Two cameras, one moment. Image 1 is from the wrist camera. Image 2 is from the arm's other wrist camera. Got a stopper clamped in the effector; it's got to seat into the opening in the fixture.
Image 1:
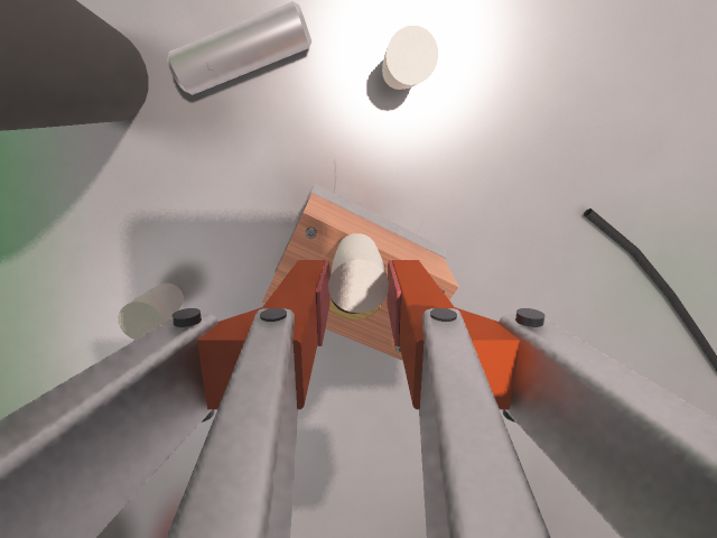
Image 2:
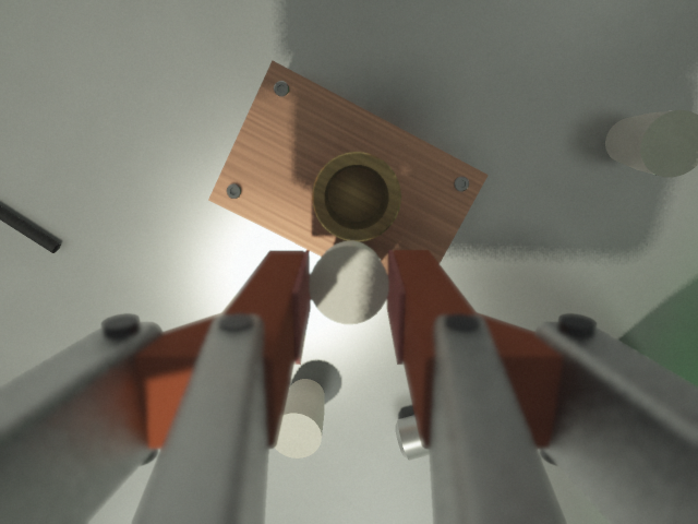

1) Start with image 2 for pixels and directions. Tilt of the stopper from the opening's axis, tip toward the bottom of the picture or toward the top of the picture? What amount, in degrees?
down, 0.4 degrees
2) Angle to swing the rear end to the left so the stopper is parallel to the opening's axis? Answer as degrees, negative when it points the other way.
-1.1
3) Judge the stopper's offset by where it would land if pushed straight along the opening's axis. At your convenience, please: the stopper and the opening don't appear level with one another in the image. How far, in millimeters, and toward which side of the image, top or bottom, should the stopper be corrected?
Toward the top, 18.3 mm
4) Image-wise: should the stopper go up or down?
Up
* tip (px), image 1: (357,252)
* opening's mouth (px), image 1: (353,294)
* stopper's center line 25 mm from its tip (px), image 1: (358,286)
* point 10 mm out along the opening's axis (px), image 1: (352,308)
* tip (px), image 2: (350,266)
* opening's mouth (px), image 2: (356,197)
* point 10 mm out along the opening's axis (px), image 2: (357,198)
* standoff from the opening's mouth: 2.2 mm
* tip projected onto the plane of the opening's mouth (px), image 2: (350,265)
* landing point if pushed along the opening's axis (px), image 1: (357,249)
